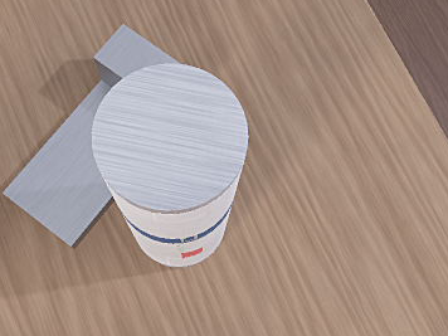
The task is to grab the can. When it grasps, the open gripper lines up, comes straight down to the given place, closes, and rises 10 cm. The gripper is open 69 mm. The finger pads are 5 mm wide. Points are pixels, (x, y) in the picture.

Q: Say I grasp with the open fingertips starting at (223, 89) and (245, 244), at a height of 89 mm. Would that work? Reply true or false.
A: false
